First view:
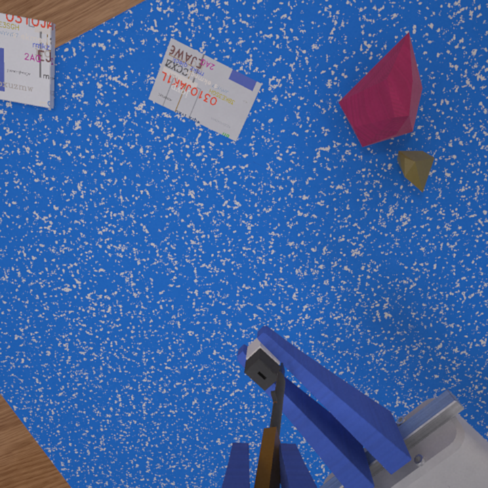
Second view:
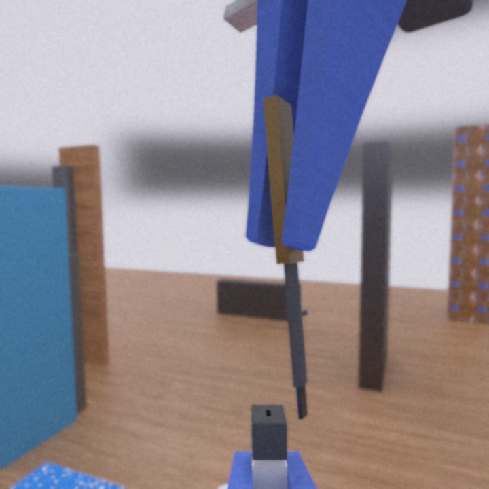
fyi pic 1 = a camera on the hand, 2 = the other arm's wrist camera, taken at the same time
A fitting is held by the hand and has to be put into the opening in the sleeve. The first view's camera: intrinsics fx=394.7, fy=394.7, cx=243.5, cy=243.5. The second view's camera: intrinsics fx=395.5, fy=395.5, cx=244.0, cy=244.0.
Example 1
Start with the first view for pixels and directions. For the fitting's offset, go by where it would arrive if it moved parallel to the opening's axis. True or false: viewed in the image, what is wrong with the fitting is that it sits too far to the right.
True
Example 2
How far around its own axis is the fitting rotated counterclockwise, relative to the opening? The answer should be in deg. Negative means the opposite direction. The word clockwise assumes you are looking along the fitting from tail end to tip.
-32
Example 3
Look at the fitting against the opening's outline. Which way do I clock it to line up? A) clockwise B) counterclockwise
B
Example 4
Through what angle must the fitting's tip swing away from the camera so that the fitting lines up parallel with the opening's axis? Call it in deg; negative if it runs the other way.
1
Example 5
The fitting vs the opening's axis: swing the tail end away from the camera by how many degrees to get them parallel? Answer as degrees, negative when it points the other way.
-1
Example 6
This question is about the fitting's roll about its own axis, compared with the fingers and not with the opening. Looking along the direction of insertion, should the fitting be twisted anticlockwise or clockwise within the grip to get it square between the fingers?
clockwise
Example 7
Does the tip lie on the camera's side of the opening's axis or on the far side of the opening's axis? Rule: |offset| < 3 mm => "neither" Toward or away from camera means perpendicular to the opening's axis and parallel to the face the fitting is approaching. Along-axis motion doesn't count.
Camera's side
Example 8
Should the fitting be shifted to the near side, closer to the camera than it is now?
No
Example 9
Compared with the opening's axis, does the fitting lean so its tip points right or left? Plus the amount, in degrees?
5° right
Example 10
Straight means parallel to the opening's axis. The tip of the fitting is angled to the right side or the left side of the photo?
It is angled to the right side.
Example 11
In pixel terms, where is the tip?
x=282, y=366
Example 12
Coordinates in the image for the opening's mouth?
x=262, y=375
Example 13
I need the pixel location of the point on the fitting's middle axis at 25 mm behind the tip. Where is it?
x=277, y=407
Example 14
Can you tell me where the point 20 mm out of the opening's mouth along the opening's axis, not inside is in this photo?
x=260, y=406
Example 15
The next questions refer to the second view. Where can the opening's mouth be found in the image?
x=268, y=412
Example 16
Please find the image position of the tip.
x=303, y=416
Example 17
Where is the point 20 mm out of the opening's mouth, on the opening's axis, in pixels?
x=268, y=338
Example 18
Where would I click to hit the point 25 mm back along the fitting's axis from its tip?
x=295, y=321
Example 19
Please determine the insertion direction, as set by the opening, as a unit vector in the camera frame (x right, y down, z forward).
[0.00, 1.00, 0.00]
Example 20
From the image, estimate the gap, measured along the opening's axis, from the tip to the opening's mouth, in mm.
0
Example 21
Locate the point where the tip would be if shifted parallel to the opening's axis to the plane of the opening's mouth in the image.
x=303, y=417
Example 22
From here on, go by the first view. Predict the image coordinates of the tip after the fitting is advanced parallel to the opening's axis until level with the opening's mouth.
x=282, y=366
